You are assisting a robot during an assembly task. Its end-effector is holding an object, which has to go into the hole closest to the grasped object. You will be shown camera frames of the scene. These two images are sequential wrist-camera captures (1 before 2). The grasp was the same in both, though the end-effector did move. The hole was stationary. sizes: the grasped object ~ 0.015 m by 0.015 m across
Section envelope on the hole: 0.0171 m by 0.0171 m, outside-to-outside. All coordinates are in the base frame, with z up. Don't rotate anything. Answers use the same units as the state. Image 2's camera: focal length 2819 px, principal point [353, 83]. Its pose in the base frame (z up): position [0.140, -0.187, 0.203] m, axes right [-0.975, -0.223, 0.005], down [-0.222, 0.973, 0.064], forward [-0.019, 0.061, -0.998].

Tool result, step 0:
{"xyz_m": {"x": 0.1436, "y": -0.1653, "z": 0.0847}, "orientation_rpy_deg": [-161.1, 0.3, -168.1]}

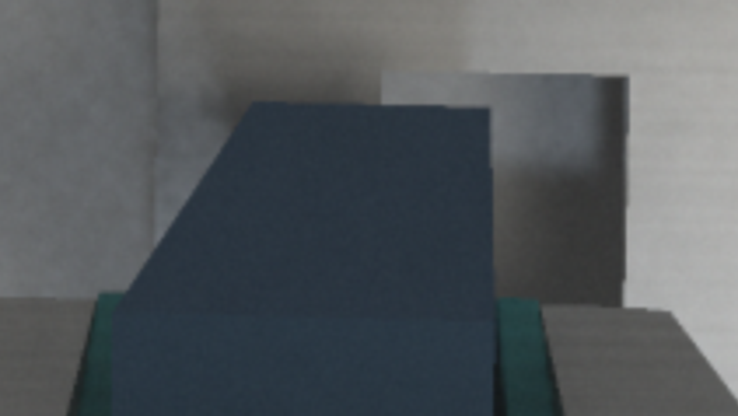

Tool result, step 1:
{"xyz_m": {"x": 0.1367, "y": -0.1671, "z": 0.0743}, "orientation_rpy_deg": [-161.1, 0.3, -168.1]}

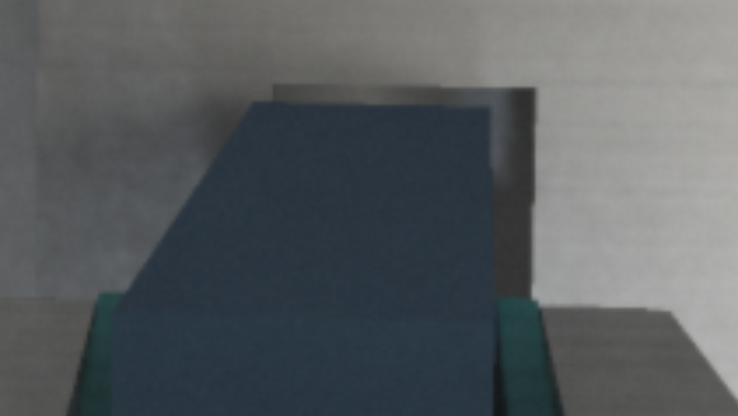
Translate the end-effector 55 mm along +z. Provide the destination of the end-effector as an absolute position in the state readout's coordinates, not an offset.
{"x": 0.1367, "y": -0.1671, "z": 0.1293}
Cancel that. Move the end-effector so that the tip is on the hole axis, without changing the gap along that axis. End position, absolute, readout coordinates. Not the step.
{"x": 0.1345, "y": -0.1673, "z": 0.0743}
